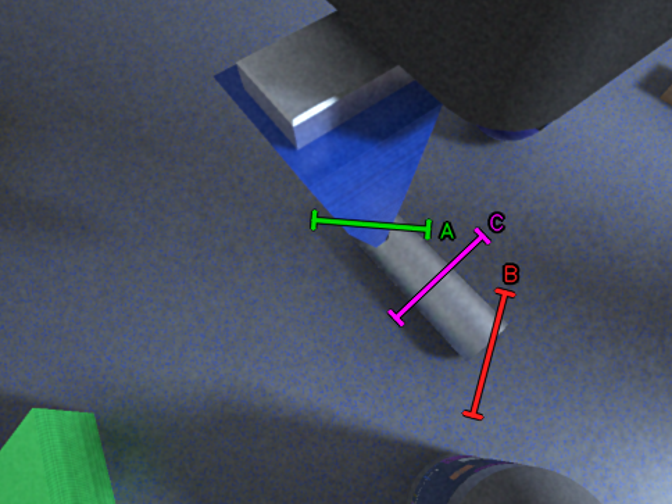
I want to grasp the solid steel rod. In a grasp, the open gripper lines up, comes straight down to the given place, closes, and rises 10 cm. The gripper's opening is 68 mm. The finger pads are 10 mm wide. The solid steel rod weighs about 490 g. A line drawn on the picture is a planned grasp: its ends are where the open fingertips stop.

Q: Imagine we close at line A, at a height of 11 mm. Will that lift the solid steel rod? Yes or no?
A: No
